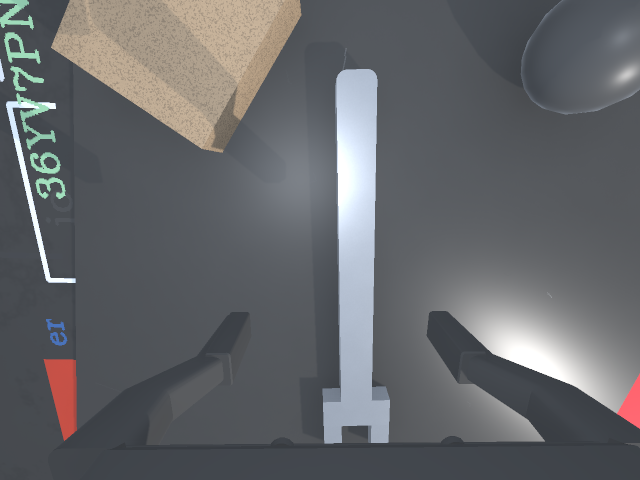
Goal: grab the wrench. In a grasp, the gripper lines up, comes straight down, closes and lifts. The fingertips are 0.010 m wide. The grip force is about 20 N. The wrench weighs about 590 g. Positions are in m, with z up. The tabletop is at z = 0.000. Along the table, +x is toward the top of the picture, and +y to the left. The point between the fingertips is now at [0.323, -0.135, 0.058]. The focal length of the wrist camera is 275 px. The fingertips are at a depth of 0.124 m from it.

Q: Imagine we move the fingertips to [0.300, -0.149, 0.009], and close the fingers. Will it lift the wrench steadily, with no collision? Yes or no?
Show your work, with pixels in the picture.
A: Open fingertips: [292, 315] and [416, 314]
Their height above the table: 0.009 m
Way in: clear.
The fingers overlap it by 0.004 m from their tips.
Width at the pads: 0.020 m
Once gripped, the pads press on it head-on.
Weight: about 590 g
Center of mass: [355, 309], 0.002 m horizontally from the middle of where it's gripped
The pads can hold that.
Answer: Yes

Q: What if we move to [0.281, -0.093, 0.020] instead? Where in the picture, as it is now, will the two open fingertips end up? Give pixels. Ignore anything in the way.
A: [202, 352] and [331, 351]

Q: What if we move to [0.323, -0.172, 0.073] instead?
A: [337, 345] and [535, 344]

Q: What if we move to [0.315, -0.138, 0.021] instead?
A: [271, 302] and [407, 301]

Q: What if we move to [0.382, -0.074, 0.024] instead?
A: [141, 186] and [296, 186]
